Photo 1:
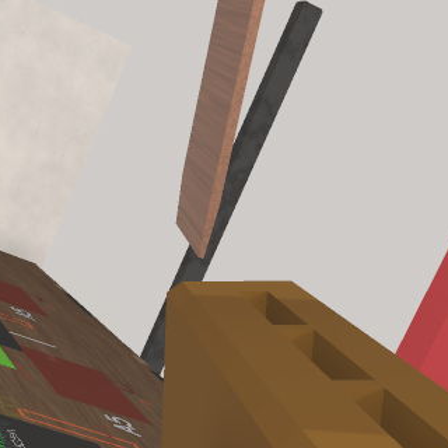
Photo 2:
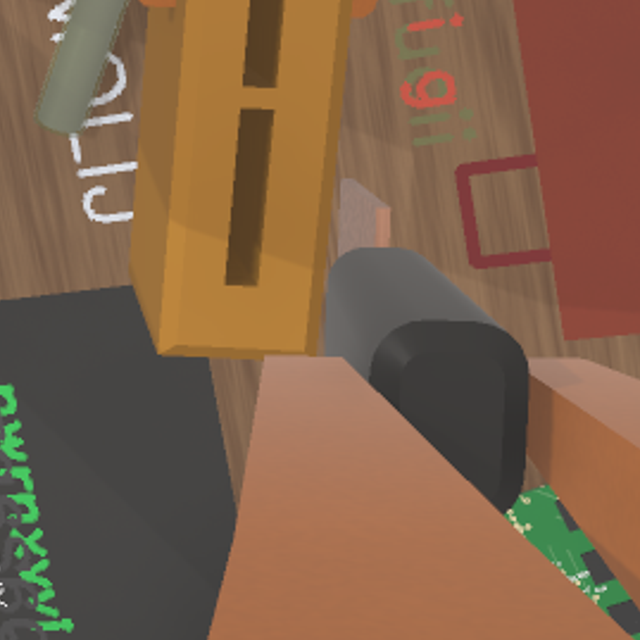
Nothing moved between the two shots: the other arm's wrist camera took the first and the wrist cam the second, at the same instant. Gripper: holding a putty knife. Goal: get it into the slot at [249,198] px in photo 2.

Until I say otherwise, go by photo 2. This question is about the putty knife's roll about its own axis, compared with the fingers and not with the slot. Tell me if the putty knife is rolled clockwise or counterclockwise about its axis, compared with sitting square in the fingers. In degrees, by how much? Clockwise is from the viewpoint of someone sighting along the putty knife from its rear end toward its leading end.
clockwise, 1°

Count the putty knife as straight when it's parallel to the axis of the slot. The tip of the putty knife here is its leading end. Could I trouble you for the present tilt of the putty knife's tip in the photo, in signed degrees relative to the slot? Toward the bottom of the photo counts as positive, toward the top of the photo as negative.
+7°

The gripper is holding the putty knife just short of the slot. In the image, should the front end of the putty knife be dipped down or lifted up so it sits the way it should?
up

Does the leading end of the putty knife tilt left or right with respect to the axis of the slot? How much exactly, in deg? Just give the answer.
right, 8°

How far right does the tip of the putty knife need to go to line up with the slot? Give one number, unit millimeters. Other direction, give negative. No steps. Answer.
-12

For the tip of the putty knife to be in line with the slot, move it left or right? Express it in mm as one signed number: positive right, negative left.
-12

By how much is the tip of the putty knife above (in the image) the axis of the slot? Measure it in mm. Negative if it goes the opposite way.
-6
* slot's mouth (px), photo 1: (269, 306)
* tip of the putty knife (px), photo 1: (188, 239)
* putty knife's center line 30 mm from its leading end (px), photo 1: (232, 36)
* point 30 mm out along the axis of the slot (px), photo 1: (282, 100)
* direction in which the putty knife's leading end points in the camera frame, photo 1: [-0.15, 0.91, 0.39]
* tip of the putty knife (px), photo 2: (340, 256)
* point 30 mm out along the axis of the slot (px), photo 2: (285, 244)
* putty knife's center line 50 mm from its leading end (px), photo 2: (368, 301)
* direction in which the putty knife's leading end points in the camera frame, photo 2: [0.13, -0.10, 0.99]
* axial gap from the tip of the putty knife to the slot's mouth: 9 mm
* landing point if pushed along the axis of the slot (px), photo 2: (327, 241)
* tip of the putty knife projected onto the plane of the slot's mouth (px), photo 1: (186, 299)

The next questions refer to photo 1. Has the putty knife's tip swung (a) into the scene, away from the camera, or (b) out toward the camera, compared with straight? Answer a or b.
a
